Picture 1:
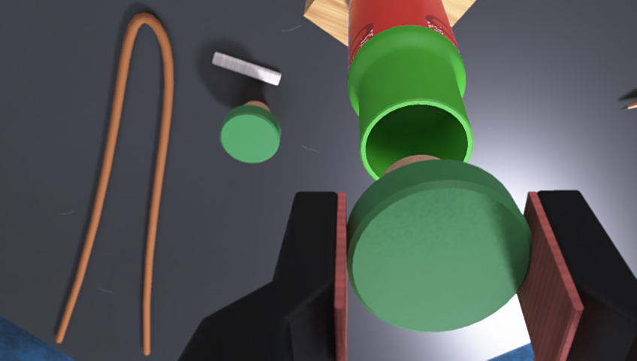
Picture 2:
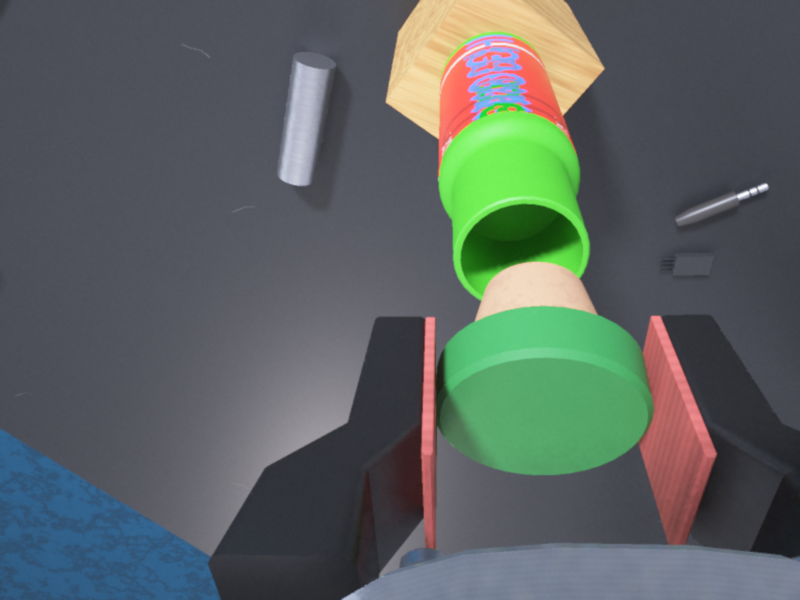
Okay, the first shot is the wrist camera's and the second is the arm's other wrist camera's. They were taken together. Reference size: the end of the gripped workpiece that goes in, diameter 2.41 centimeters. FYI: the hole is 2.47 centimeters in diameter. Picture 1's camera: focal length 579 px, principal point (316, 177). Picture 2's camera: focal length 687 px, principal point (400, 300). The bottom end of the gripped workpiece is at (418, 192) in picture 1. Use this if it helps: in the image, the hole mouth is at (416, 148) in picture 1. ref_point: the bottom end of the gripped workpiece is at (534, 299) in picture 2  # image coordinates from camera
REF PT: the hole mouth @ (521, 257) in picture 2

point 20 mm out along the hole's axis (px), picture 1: (424, 200)
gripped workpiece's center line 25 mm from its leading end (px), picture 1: (438, 258)
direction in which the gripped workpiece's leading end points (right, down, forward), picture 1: [0.01, -0.46, 0.89]
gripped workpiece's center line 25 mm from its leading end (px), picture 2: (540, 411)
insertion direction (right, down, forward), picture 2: [0.05, -0.60, 0.80]
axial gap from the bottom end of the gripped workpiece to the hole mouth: 15.7 mm
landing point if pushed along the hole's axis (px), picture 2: (525, 252)
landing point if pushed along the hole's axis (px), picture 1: (412, 152)
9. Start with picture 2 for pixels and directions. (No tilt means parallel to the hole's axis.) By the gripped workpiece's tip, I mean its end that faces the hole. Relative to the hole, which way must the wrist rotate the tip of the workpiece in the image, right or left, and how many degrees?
Left, 5 degrees
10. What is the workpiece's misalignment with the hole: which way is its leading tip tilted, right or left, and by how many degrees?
Right, 5 degrees
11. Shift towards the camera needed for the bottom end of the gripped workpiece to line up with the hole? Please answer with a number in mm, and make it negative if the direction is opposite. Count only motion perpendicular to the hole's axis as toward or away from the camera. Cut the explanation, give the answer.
-0.9
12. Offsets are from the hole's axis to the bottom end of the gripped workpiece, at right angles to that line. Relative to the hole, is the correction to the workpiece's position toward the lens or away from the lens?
Away from the lens
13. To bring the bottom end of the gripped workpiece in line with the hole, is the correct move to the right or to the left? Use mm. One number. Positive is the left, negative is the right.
1.1
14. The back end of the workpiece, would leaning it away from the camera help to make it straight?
No
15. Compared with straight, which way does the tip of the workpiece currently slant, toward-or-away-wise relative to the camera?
Toward the camera
